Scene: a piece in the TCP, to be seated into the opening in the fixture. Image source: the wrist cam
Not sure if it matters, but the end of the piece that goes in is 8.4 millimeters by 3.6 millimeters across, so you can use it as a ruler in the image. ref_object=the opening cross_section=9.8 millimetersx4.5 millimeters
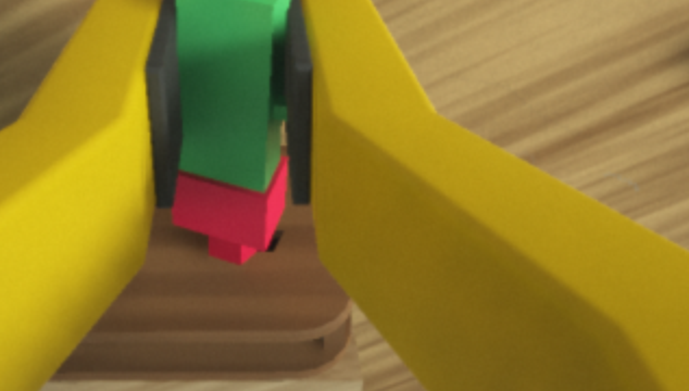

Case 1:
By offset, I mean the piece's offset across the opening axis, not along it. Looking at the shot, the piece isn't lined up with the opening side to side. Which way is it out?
Left
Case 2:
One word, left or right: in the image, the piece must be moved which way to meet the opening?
right
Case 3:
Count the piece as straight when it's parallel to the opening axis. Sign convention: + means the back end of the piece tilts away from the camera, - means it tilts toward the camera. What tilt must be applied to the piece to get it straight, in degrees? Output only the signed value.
+2
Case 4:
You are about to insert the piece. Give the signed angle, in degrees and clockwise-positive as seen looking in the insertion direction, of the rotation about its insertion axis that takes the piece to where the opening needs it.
-20°
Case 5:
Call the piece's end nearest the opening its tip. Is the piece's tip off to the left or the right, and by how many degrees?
The left, 2°
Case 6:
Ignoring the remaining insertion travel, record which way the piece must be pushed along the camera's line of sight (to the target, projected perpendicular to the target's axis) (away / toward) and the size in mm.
Away, 2.9 mm
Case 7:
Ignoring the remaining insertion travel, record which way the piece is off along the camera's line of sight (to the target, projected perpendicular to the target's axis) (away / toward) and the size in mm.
Toward, 2.9 mm
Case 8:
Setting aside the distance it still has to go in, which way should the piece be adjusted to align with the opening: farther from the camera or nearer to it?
Farther
